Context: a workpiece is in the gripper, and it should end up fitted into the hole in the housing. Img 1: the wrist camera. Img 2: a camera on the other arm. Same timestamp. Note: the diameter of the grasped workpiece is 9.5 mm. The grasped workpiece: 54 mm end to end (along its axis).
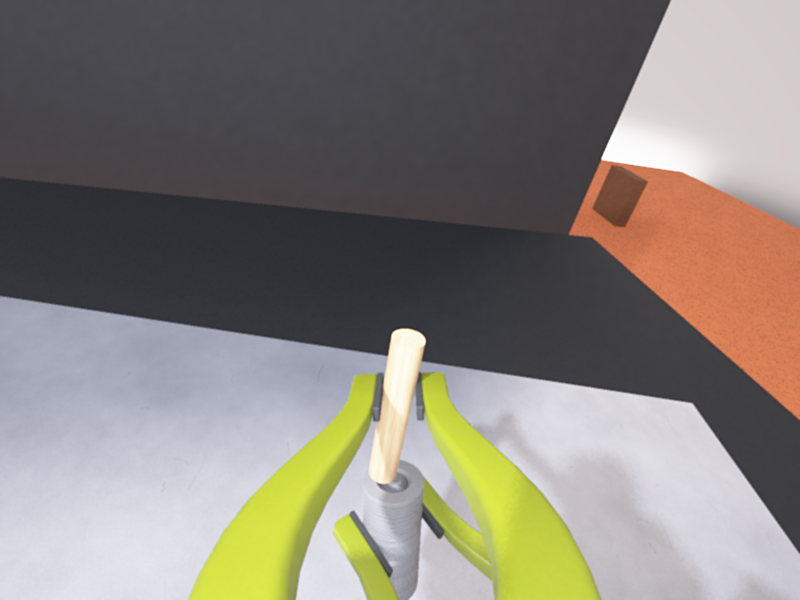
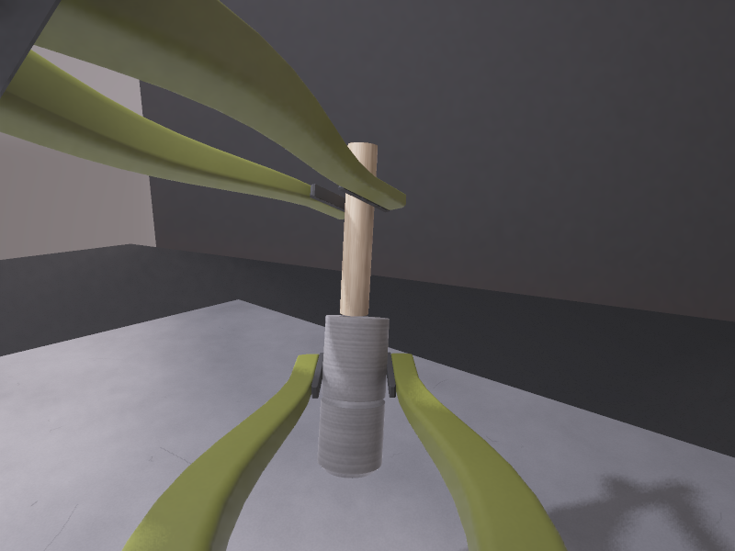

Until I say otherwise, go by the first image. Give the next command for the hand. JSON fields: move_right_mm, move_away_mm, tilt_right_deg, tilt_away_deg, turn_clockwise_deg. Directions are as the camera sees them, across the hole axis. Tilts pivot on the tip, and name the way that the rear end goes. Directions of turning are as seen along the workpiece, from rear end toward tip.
{"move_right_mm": 3.7, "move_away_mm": -2.5, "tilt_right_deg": -7, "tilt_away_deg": 9, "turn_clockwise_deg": 0}
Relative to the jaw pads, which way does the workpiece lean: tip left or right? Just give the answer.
Left
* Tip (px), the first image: [382, 471]
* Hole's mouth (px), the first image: [393, 479]
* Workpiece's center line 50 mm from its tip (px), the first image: [406, 351]
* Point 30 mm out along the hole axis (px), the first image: [396, 402]
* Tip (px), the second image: [354, 313]
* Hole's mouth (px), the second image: [357, 317]
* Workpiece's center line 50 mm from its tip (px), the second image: [362, 159]
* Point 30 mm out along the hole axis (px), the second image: [362, 225]
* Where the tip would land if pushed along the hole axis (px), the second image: [353, 316]
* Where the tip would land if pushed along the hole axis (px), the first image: [382, 474]
